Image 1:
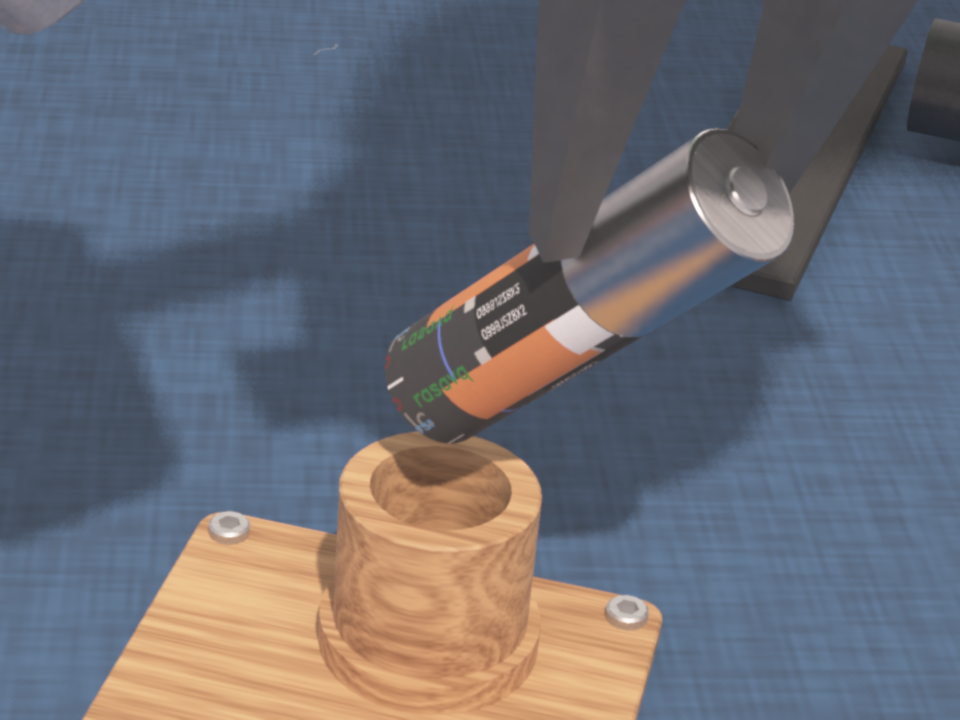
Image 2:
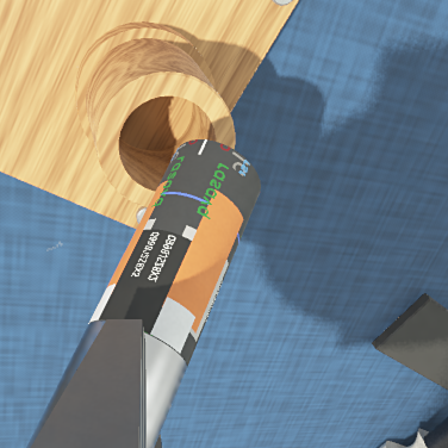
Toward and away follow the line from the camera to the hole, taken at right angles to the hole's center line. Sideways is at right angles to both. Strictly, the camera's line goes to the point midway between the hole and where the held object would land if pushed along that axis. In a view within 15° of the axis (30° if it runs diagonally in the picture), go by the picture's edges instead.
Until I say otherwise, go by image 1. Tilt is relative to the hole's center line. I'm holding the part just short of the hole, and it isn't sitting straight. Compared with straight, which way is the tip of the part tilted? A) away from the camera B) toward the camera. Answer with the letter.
A
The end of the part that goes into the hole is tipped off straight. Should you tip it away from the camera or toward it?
toward
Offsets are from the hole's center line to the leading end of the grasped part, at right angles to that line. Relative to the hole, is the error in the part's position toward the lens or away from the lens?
Away from the lens
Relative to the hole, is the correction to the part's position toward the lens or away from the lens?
Toward the lens
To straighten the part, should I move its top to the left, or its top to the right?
Top to the left
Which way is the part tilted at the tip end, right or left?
Left
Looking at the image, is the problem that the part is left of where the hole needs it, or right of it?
It's left of it.
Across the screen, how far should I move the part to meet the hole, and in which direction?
2.0 mm to the right
